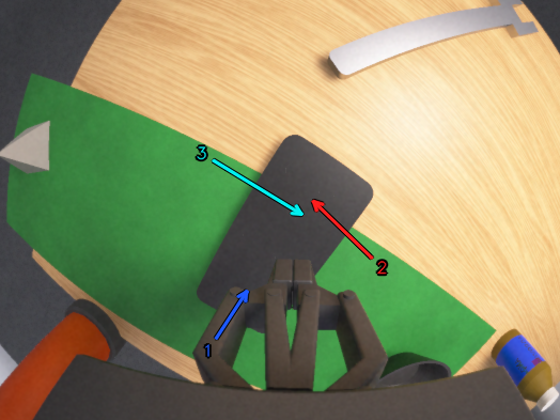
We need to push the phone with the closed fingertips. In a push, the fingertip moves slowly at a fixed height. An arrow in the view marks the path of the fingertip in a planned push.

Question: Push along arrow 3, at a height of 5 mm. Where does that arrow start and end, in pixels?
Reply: From (213, 160) to (301, 214)

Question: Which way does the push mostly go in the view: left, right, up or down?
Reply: right

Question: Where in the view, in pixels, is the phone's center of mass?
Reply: (276, 246)

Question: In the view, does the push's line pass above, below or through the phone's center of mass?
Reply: Above it

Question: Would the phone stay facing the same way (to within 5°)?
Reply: No
